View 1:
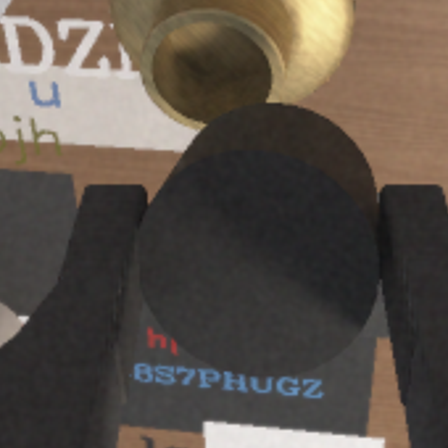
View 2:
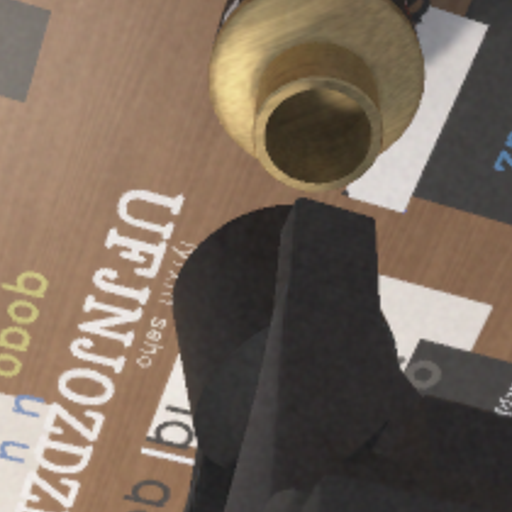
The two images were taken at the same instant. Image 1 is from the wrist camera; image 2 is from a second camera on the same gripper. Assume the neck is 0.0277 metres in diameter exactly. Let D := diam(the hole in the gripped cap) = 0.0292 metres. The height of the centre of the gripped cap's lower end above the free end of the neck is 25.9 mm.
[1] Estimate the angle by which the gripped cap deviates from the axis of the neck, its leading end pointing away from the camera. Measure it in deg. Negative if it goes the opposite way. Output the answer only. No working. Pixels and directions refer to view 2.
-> -4

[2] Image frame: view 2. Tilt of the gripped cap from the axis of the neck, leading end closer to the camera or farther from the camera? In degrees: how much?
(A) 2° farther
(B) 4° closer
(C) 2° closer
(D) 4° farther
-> B

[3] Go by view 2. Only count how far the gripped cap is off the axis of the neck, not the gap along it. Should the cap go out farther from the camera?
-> No

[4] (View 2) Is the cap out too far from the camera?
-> Yes
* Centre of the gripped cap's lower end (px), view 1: (274, 200)
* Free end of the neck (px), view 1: (211, 75)
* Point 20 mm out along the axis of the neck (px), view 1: (191, 143)
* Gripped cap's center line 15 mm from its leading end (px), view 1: (262, 243)
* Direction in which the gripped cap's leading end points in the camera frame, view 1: [0.13, -0.19, 0.97]
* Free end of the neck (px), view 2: (318, 137)
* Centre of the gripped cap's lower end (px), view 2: (263, 278)
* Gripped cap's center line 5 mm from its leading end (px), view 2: (270, 301)
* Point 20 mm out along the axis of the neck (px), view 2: (319, 200)
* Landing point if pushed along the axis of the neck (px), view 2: (271, 185)
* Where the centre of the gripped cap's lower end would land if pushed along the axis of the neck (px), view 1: (287, 104)

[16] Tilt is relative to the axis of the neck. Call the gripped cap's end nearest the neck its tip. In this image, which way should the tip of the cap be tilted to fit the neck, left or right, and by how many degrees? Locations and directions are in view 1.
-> Left, 5 degrees

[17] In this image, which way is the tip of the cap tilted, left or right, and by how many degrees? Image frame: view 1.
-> Right, 5 degrees
